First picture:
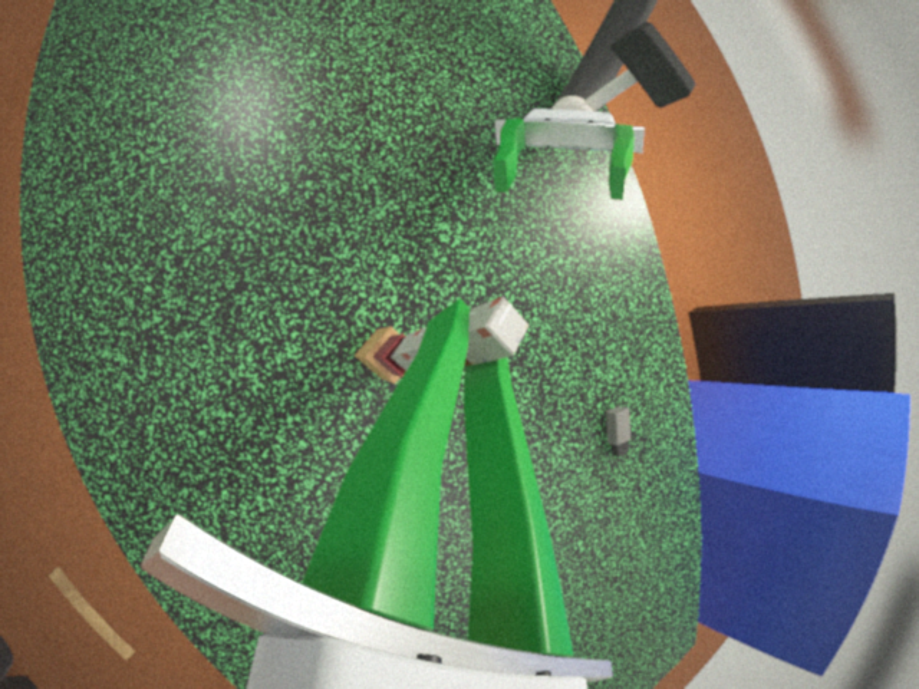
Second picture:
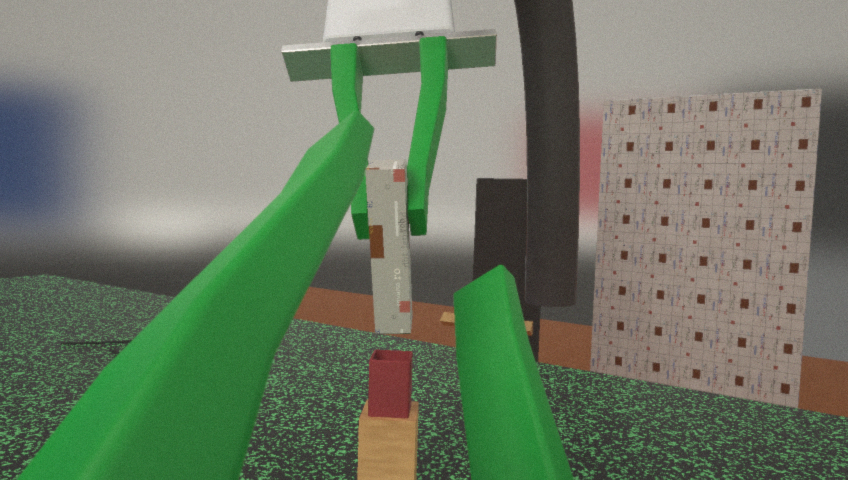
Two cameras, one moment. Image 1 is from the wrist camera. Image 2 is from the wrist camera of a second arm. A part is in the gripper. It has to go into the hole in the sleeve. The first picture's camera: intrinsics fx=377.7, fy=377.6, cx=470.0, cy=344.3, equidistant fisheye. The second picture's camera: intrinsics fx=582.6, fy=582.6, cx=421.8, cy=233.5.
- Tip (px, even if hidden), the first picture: (409, 355)
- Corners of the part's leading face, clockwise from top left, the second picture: (380, 319), (410, 319), (408, 333), (377, 334)
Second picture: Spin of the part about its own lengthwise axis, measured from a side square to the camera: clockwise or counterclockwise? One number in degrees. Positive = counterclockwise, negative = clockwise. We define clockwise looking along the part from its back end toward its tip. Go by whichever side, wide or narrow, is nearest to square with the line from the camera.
-6
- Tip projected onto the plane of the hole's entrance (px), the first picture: (402, 355)
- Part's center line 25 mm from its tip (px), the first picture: (435, 348)
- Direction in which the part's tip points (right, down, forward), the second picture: [0.03, 0.95, 0.32]
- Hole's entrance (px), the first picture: (403, 356)
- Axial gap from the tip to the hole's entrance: 0.013 m
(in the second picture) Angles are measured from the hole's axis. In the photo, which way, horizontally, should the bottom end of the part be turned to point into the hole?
Left
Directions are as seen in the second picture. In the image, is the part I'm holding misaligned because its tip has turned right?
Yes
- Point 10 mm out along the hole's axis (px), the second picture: (392, 333)
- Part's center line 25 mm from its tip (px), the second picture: (392, 276)
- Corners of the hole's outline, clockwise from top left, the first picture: (402, 336), (423, 354), (405, 376), (384, 357)
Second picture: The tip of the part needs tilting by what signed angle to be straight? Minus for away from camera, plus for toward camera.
+15°
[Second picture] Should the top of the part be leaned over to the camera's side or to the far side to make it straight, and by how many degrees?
To the far side, 15 degrees.
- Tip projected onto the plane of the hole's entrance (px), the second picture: (393, 355)
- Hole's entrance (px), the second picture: (391, 355)
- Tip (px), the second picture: (394, 326)
